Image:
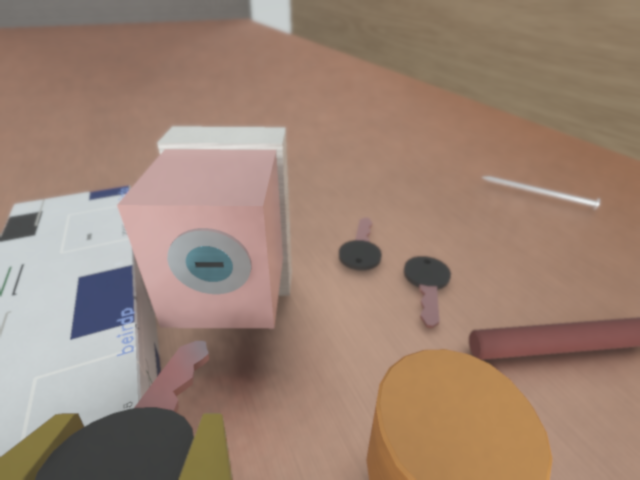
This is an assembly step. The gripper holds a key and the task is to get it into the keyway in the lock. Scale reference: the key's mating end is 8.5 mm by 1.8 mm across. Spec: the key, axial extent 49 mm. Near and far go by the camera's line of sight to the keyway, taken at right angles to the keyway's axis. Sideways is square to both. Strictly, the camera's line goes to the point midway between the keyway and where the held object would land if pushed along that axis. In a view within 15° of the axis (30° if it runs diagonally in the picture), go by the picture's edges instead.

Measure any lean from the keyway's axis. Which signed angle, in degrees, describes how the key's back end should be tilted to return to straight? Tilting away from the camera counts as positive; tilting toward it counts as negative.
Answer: +17°
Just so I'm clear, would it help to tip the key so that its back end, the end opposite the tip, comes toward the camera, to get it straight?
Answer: No
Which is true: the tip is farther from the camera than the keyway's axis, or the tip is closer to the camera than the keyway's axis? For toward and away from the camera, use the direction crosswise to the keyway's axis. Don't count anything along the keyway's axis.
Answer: farther
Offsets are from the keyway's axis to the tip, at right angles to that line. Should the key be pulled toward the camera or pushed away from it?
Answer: pulled
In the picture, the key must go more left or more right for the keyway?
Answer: More left
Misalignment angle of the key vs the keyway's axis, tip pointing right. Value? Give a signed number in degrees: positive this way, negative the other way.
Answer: 11
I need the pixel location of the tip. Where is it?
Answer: (201, 344)
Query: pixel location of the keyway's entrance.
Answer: (209, 264)
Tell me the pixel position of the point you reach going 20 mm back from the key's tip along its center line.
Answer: (166, 395)
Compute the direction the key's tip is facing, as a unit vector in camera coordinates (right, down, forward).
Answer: [0.06, -0.27, 0.96]
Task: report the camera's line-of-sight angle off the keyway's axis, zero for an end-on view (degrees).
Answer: 42
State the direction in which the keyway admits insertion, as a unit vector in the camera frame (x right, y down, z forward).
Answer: [0.00, -0.58, 0.81]
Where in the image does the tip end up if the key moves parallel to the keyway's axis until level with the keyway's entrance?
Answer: (221, 280)
